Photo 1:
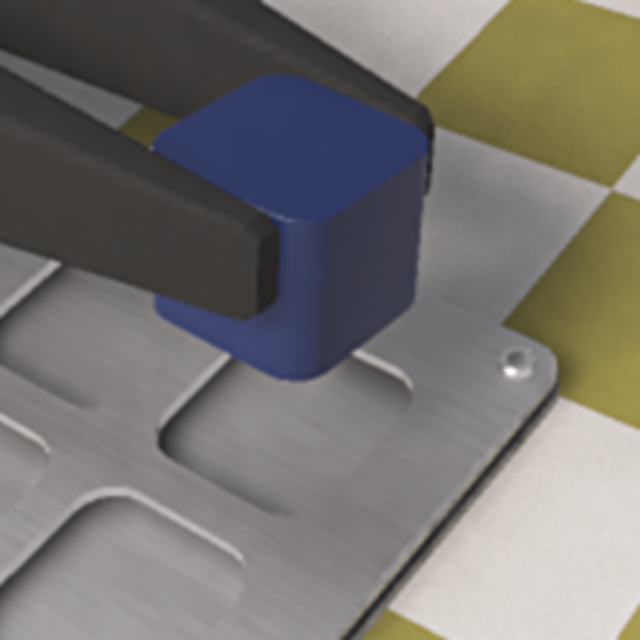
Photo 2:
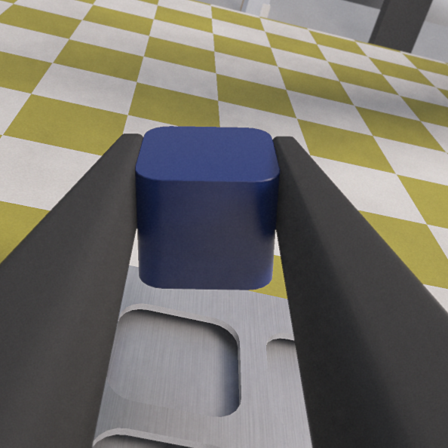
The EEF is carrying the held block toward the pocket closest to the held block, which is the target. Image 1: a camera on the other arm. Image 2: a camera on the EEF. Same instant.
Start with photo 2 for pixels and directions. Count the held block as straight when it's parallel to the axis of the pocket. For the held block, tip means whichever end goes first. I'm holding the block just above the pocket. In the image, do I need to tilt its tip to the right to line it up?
No

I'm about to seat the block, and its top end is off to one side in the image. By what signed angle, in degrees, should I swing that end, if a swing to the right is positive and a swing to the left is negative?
13°

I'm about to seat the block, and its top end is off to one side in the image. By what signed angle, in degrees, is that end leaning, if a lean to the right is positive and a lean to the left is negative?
-13°

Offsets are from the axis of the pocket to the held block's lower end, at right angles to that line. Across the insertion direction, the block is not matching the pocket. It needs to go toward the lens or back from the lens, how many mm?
Toward the lens, 5.2 mm.
